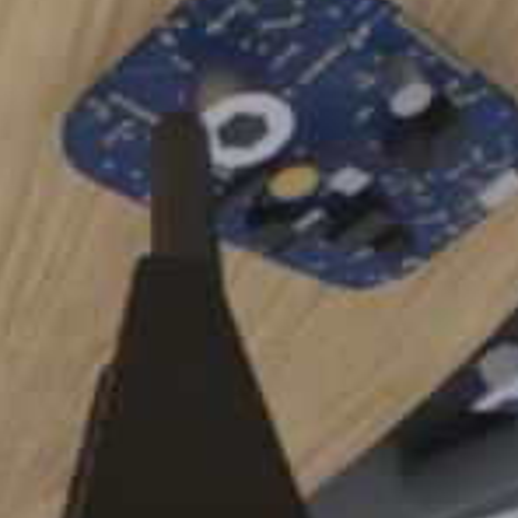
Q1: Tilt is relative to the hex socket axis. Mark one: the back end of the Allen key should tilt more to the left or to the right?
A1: right
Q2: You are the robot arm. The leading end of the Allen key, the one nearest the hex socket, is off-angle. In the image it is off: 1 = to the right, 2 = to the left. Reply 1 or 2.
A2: 1
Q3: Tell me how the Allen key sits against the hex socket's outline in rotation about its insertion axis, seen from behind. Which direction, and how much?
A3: Counterclockwise, 11 degrees
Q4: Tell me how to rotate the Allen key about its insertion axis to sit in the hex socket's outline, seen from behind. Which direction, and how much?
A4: Clockwise, 11 degrees
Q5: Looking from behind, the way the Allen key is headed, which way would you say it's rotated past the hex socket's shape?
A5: Counterclockwise.
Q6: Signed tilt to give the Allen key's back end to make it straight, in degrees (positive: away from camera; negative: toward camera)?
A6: +4°
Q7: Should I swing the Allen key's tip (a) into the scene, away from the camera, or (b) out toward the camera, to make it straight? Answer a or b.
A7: b
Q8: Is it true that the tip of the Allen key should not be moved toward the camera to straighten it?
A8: No
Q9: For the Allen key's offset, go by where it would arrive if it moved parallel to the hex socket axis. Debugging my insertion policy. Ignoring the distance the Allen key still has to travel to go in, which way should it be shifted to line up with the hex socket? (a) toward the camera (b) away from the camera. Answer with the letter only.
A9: b
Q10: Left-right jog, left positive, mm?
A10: -7.0 mm
